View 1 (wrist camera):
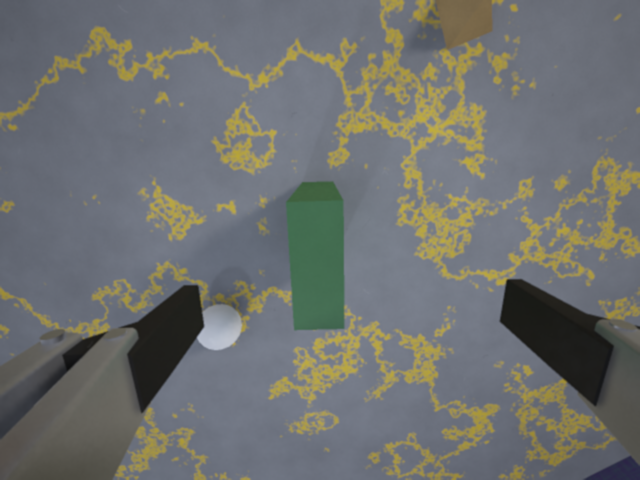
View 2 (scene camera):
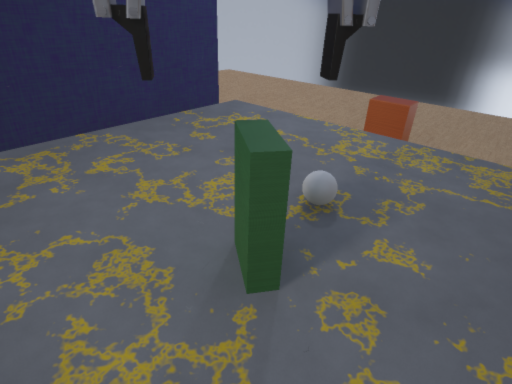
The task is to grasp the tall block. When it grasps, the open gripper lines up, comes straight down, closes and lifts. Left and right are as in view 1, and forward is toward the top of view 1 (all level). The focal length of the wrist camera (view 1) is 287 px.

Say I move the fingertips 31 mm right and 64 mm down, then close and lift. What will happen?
A finger hits the tall block on the way in.
